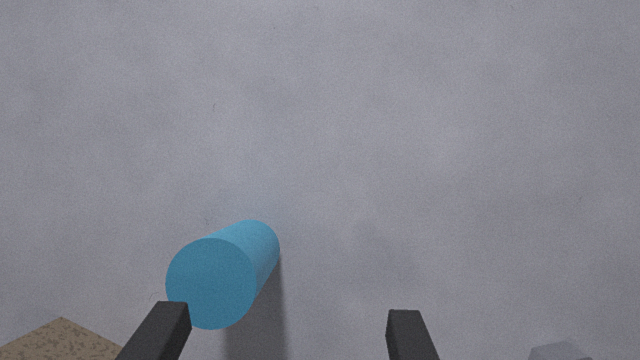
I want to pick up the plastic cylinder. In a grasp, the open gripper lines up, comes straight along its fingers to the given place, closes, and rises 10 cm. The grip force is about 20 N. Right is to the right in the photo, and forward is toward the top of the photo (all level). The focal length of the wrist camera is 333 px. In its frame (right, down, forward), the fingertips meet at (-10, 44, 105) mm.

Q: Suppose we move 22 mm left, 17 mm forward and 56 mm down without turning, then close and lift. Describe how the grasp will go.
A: It's held firmly, and lifts cleanly.

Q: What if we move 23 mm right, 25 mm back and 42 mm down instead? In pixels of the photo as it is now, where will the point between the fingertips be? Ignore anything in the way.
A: (351, 338)

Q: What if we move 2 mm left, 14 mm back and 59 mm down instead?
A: (297, 299)

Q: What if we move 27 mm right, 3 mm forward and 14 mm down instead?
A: (368, 296)

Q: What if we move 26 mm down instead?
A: (295, 292)
